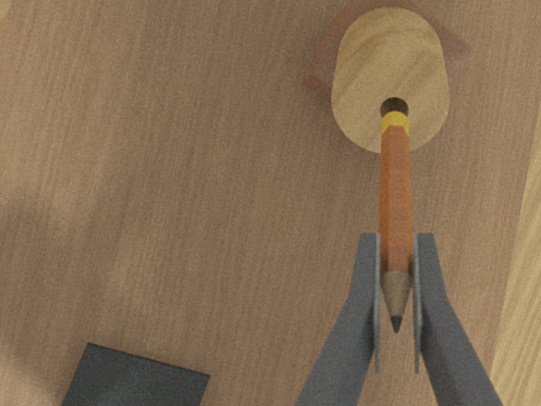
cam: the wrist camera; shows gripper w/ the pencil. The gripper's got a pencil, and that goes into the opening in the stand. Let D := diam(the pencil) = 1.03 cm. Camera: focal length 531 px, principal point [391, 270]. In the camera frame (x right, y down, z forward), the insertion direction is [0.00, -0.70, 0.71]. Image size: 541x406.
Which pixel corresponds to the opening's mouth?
[394, 110]
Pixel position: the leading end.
[395, 122]
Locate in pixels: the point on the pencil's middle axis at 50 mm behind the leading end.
[395, 202]
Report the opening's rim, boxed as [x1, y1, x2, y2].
[379, 97, 408, 123]
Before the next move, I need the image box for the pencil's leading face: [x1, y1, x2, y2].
[384, 112, 405, 132]
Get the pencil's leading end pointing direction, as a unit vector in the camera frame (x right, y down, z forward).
[0.00, -0.71, 0.71]
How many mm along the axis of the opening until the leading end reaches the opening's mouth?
15 mm
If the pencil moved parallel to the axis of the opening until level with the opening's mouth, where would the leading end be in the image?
[394, 103]
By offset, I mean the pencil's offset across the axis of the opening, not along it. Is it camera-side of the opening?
Yes.
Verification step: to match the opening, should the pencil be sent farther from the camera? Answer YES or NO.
YES
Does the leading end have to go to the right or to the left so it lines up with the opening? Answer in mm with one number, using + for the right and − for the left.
0
